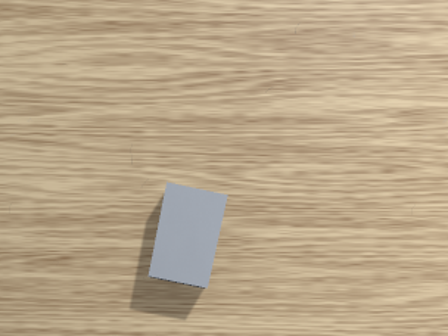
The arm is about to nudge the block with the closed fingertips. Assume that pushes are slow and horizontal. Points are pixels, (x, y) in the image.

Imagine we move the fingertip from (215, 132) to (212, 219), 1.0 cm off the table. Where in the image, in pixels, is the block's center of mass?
(186, 238)

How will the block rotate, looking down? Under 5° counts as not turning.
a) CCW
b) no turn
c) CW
c
